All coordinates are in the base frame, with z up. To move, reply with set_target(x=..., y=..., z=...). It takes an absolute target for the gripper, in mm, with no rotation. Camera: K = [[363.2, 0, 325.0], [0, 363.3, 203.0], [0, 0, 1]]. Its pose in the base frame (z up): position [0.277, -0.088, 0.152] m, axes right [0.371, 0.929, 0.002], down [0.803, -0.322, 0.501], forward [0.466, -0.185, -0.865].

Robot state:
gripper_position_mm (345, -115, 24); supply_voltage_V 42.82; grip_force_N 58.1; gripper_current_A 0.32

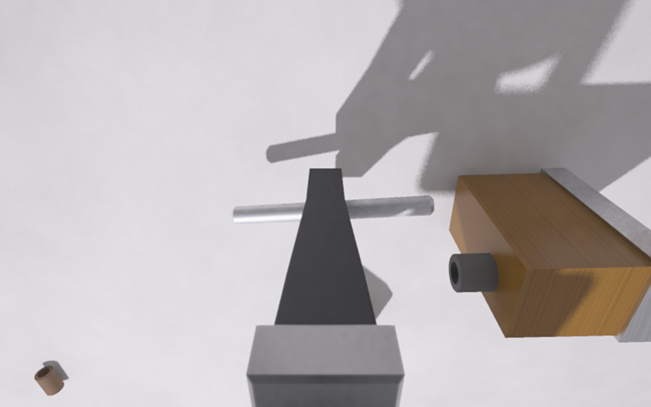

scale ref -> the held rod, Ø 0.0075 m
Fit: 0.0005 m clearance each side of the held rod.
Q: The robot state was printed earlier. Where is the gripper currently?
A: (345, -115, 24)
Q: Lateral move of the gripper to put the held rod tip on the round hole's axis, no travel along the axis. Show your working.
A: Now at (345, -115, 24)
Move by (22, -8, 11)
x: 345 + 22 = 367
y: -115 - 8 = -123
z: 24 + 11 = 35
So: set_target(x=367, y=-123, z=35)
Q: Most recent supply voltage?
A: 42.82 V
